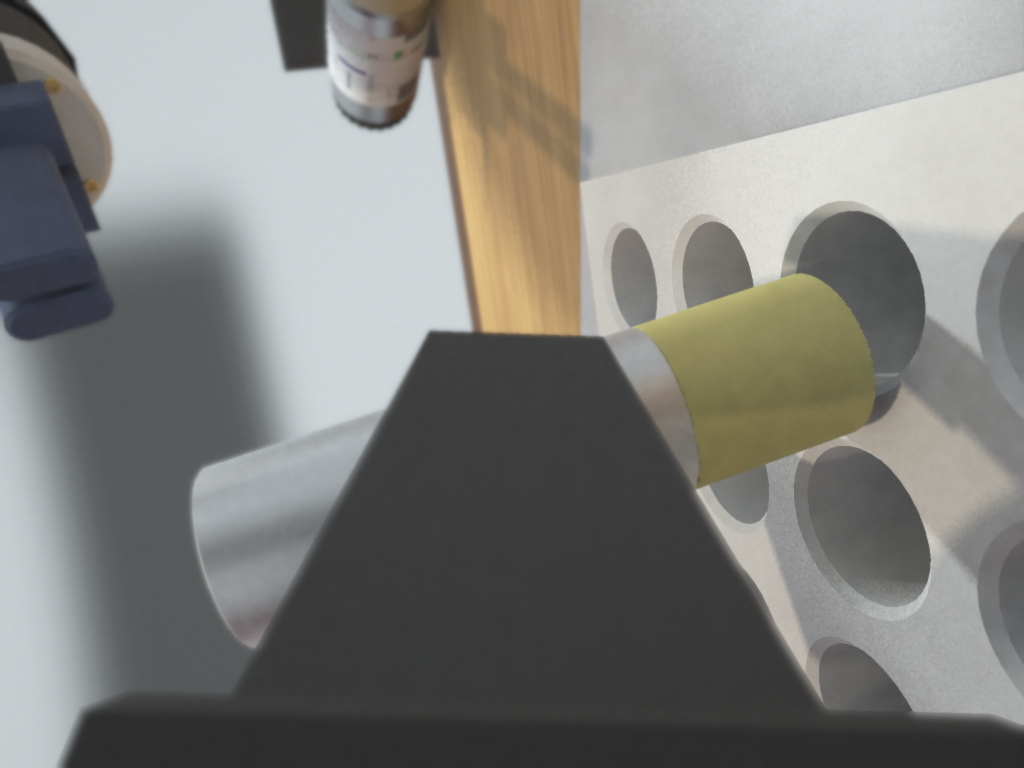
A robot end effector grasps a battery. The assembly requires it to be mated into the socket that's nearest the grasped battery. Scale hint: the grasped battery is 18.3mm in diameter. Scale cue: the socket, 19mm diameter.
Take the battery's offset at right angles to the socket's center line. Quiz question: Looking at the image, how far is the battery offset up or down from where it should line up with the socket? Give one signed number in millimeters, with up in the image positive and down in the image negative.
-4.9 mm
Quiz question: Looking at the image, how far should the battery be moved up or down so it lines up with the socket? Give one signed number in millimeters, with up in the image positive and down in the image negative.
+4.9 mm
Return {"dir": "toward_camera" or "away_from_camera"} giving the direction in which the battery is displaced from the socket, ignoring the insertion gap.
{"dir": "away_from_camera"}
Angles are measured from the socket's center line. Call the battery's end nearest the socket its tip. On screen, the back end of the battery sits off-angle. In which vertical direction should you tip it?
Up
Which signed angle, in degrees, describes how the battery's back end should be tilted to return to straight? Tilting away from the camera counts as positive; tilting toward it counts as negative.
-7.4°
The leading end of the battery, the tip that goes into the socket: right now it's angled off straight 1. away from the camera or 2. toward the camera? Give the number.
2
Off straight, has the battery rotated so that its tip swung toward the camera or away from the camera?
Toward the camera
